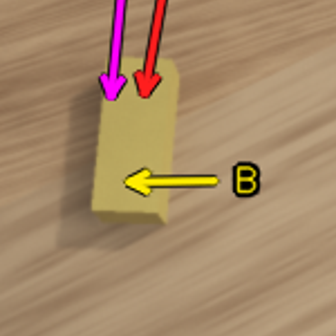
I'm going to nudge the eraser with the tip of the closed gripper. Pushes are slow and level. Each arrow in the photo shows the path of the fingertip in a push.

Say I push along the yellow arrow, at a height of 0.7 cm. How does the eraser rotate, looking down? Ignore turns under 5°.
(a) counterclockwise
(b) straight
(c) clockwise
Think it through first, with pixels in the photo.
The push goes from [214, 180] to [129, 182].
In the photo, it goes mostly left.
The center of mass is at [136, 140].
The push's line passes below the center of mass.
Pushing left, below the center of mass, turns it clockwise.
Answer: c
